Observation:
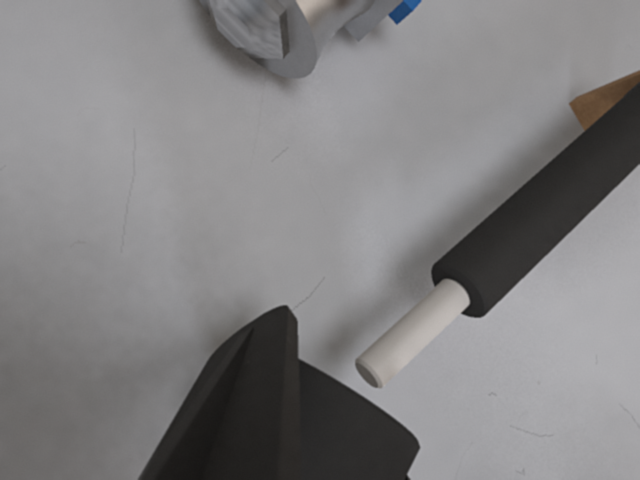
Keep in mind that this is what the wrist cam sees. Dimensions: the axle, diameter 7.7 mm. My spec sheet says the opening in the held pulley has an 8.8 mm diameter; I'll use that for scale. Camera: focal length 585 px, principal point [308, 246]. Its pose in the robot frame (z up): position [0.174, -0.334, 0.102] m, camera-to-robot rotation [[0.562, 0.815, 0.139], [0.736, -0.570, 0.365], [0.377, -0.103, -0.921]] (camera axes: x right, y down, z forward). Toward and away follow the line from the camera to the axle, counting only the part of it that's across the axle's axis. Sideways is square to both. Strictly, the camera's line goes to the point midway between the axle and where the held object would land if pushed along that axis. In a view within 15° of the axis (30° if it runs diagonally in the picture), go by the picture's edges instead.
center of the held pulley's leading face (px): [335, 393]
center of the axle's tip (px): [366, 375]
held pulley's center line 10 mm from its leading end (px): [308, 439]
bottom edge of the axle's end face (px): [377, 387]
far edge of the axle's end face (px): [362, 378]
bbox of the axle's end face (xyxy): [355, 362, 378, 388]
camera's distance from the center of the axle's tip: 12.2 cm
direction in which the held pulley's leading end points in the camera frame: [0.52, -0.80, 0.30]
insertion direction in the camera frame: [0.74, -0.57, 0.37]
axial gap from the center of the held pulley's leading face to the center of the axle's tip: 7.6 mm
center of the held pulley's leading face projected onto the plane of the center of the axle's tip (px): [361, 368]
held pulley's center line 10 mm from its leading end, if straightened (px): [297, 428]
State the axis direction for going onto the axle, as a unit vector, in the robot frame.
[0.00, 1.00, 0.00]
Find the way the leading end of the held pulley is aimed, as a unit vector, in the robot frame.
[-0.32, 0.95, 0.00]
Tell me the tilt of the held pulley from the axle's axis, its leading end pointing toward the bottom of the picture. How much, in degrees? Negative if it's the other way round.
-17
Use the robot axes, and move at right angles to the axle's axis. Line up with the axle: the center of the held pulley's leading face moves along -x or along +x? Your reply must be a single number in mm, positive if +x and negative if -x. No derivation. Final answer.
1.7
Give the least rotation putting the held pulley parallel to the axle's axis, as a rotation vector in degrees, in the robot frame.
[0, 0, -19]
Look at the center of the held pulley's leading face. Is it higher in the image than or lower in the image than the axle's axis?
higher
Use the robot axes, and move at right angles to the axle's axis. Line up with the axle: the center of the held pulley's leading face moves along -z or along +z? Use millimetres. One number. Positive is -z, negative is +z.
0.0
